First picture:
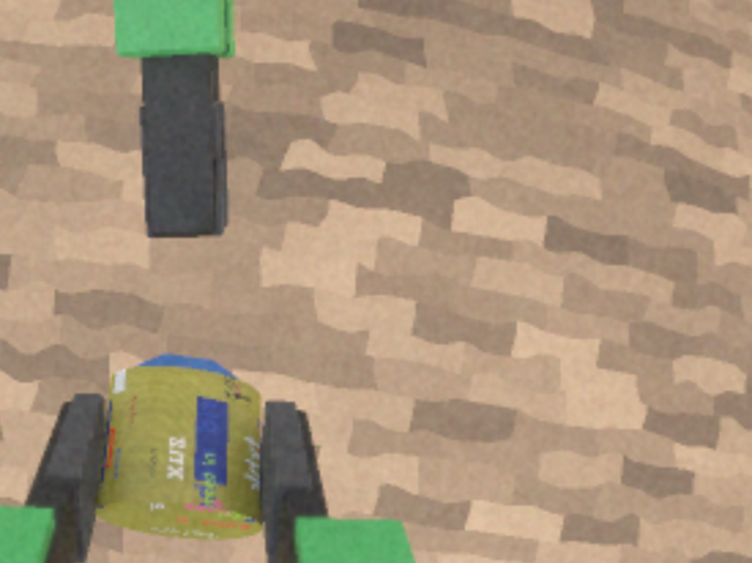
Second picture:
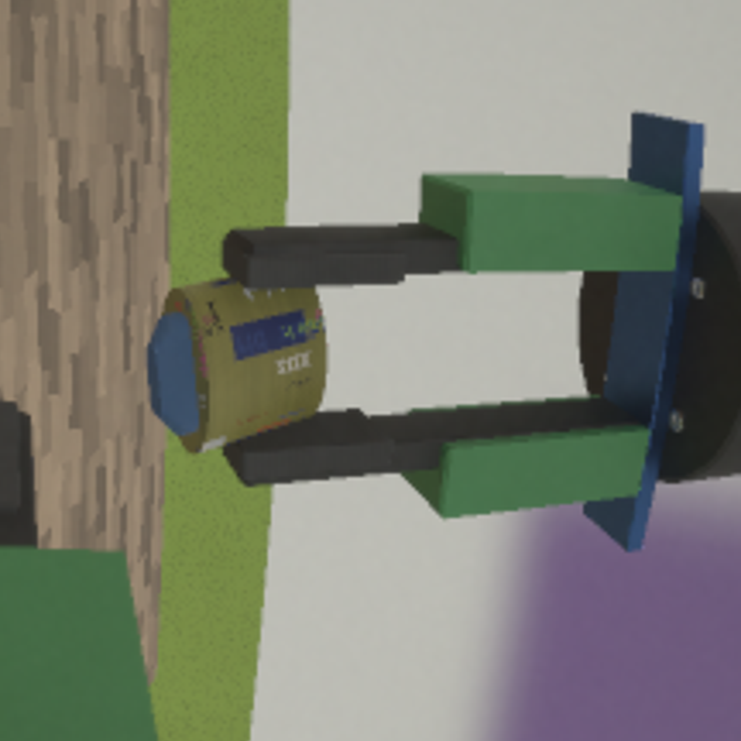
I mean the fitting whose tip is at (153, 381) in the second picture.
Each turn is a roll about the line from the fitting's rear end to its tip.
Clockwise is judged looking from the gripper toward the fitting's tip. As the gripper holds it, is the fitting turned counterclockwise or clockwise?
Clockwise
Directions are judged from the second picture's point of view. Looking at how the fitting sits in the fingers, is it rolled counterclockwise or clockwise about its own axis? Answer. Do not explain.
Counterclockwise
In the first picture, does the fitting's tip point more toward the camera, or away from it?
Away
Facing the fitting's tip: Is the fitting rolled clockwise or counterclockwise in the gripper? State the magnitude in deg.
Counterclockwise, 9 deg
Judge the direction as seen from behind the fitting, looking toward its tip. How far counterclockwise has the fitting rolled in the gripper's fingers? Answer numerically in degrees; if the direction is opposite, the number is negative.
-9
